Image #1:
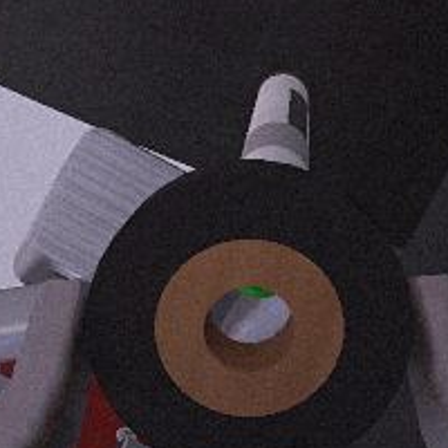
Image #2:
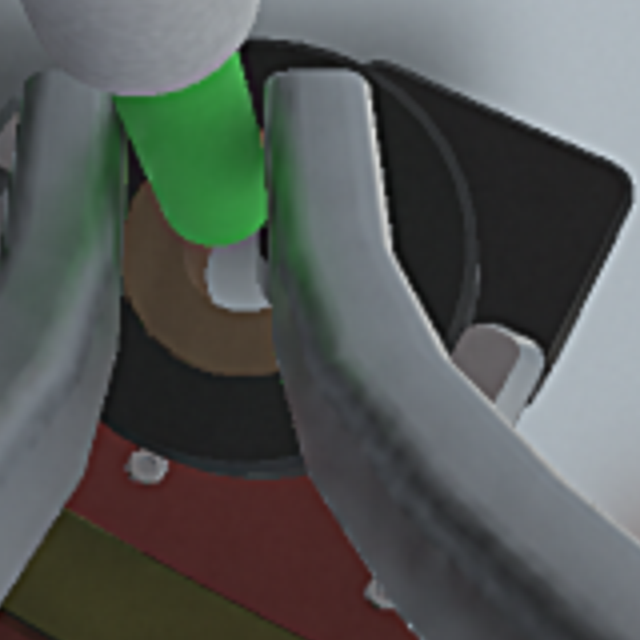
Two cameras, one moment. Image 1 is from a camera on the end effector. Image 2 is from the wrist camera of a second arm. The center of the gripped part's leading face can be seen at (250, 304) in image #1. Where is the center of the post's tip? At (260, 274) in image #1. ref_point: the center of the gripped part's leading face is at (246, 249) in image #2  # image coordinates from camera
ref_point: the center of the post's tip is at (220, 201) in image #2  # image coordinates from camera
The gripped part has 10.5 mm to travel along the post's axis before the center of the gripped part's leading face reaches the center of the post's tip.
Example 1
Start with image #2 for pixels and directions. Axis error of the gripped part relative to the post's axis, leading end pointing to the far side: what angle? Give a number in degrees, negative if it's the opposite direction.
-7
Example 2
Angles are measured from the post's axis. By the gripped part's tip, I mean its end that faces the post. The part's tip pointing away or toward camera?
toward
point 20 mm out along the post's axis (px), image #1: (251, 338)
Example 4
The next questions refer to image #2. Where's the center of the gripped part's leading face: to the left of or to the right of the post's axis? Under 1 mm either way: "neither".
neither
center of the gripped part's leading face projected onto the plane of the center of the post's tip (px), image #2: (229, 203)
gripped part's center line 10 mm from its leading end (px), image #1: (249, 326)
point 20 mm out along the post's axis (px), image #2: (250, 284)
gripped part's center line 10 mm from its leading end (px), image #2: (262, 271)
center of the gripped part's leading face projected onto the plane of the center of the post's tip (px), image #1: (254, 273)
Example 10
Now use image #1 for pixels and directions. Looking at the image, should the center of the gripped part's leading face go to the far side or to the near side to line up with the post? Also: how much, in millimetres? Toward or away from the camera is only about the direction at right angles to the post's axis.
far side, 0.1 mm
